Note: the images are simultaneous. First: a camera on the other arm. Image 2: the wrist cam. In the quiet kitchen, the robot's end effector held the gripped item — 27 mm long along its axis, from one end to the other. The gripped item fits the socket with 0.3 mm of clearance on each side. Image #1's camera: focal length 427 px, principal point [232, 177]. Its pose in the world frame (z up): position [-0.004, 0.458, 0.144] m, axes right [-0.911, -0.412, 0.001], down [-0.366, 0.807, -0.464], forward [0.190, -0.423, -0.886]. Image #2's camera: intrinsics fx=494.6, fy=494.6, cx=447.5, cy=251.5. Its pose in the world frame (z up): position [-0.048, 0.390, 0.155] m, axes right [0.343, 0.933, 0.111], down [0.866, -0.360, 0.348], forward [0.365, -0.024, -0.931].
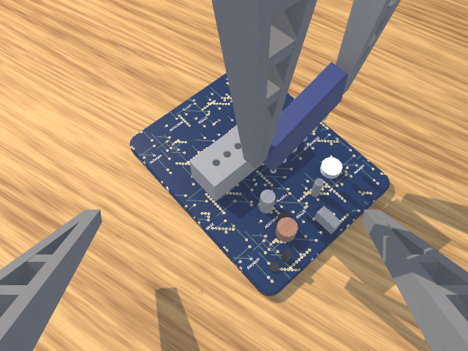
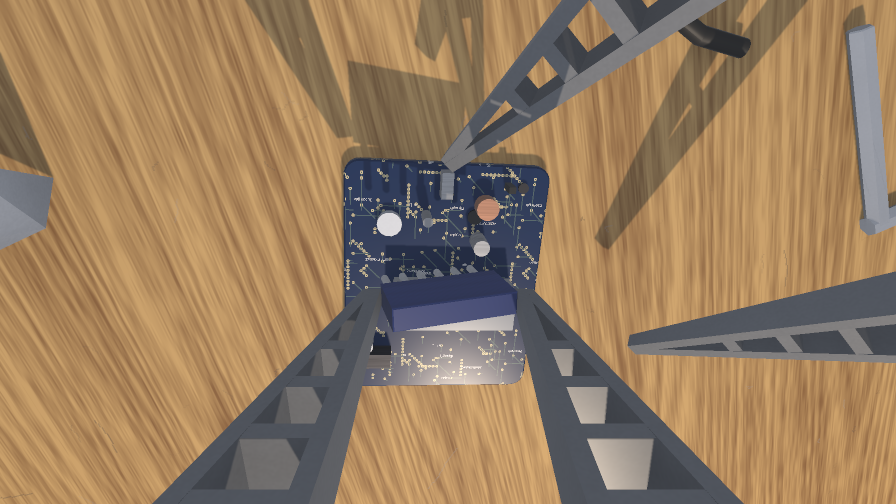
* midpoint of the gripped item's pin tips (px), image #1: [299, 143]
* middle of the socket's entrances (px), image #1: [243, 141]
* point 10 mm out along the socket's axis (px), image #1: [244, 125]
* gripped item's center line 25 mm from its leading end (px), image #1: [302, 108]
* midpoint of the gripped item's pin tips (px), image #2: [428, 272]
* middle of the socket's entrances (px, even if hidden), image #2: [455, 311]
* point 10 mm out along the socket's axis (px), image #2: [459, 327]
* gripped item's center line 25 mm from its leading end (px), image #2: [454, 308]
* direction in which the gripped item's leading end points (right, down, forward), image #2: [-0.30, -0.31, 0.90]
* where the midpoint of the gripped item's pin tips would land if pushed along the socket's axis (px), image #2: [426, 263]
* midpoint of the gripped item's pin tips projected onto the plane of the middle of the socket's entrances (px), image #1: [296, 155]
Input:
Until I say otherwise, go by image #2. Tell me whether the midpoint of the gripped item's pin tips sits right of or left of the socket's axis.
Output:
left
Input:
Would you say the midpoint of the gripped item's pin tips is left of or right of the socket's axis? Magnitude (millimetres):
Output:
left, 5.3 mm
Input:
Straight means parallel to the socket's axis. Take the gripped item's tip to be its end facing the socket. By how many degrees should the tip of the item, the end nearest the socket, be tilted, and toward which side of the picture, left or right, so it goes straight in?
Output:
11° to the right
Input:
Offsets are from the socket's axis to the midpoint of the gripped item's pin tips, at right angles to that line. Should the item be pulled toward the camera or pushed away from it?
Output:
pushed
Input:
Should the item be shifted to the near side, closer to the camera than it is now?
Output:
No
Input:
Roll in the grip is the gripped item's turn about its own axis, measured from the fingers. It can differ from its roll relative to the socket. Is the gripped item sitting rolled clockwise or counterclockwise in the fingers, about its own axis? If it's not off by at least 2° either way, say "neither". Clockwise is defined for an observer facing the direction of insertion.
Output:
neither
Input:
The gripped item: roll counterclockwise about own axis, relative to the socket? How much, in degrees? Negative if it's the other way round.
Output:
4
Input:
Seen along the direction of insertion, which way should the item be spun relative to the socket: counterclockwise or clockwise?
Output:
It should be spun clockwise.
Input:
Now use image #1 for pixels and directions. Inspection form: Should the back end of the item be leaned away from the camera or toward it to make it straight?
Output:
The back end should be leaned 10° away from the camera.
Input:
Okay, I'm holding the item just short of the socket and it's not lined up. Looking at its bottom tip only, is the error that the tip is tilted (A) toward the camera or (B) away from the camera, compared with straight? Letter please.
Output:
B
